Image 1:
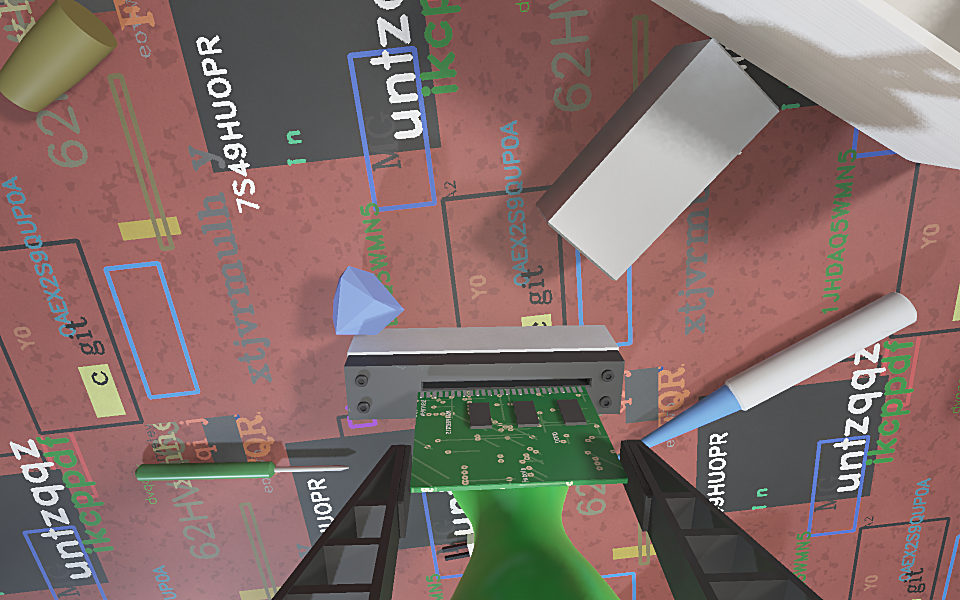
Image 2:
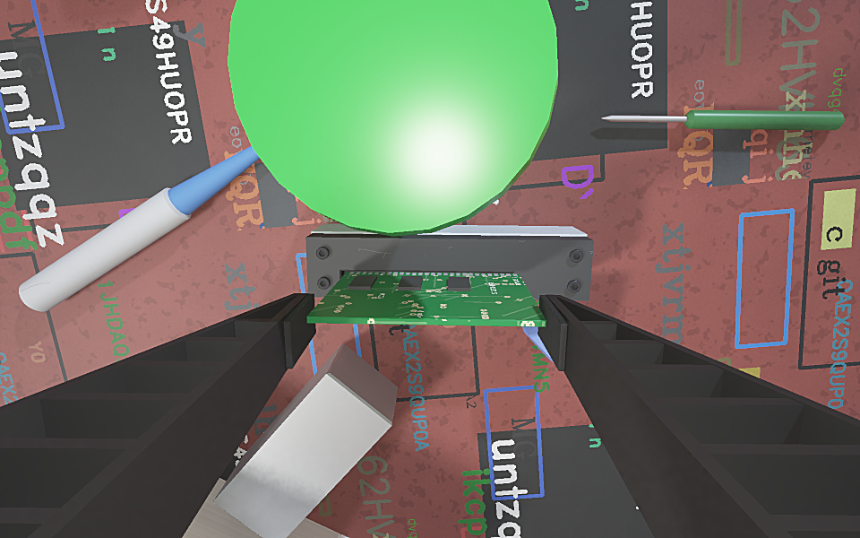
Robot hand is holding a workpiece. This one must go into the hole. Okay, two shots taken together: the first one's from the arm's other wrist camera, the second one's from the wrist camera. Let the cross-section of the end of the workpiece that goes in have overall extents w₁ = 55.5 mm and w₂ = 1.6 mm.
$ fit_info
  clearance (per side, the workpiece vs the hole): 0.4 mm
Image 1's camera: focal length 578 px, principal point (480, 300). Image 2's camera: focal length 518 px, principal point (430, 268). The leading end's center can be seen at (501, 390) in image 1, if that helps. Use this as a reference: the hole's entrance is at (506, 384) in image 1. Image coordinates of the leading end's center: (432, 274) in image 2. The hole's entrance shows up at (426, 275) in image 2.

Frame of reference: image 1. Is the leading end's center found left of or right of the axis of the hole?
left
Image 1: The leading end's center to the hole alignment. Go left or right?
right
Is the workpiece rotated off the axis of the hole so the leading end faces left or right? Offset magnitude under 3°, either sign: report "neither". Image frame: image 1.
neither
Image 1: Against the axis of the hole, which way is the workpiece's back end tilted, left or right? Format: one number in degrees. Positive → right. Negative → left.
1
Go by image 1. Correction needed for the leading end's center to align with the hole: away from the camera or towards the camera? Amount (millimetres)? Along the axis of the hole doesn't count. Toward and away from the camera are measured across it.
towards, 1 mm
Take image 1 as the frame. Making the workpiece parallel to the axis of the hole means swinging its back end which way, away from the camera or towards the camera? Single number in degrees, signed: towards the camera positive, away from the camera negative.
0
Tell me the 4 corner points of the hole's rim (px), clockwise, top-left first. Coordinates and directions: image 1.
(422, 382), (590, 379), (589, 385), (422, 389)
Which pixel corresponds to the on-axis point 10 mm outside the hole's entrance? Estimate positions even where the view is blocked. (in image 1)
(509, 399)
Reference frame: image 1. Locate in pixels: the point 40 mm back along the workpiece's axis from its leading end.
(516, 464)
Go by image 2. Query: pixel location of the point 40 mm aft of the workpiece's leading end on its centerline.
(427, 311)
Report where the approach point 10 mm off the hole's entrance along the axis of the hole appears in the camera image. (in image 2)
(425, 283)
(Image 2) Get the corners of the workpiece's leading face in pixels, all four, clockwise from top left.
(349, 271), (516, 273), (516, 278), (349, 276)
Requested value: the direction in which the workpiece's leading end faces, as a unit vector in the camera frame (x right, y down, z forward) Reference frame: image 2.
[0.04, -0.21, 0.98]
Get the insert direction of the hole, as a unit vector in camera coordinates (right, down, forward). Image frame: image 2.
[0.02, -0.21, 0.98]
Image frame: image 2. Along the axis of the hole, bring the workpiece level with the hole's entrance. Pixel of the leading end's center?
(432, 273)
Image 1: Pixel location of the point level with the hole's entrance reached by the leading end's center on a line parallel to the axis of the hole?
(501, 387)
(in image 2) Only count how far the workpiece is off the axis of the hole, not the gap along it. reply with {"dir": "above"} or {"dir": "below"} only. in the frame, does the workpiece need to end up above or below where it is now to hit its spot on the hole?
{"dir": "below"}
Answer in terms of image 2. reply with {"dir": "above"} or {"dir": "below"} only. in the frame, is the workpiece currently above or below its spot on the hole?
{"dir": "above"}
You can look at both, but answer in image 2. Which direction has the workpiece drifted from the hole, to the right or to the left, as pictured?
It has drifted to the right.
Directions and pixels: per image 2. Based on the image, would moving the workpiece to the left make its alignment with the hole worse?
No
